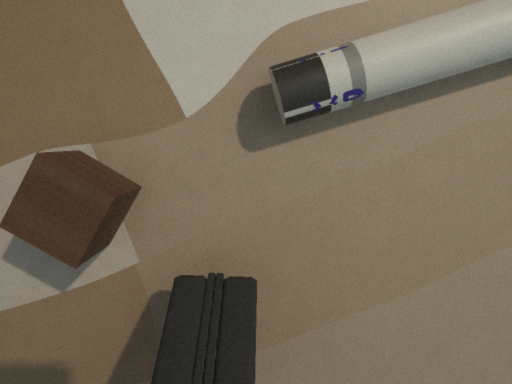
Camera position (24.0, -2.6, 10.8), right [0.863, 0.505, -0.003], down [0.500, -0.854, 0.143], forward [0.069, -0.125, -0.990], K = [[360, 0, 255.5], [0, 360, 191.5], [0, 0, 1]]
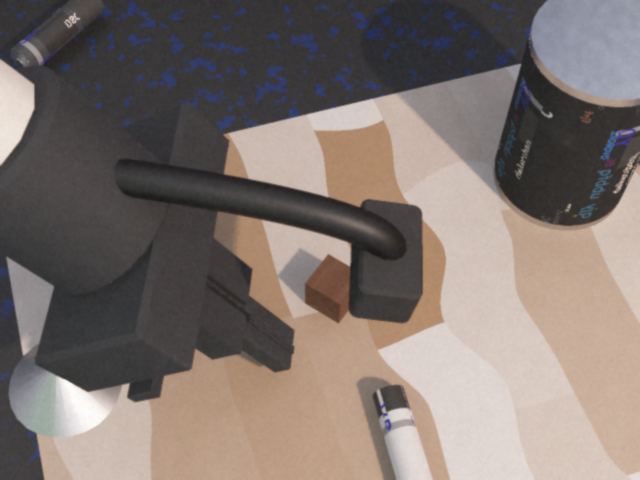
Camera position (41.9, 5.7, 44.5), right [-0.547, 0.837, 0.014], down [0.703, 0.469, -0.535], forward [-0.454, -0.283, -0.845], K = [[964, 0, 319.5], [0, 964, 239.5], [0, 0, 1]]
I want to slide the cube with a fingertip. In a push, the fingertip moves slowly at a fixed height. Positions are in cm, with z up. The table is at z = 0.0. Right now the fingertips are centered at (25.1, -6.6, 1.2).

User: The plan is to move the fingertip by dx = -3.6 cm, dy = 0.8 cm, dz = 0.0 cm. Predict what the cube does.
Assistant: It slides, and turns counterclockwise by about 30° (seen from above).
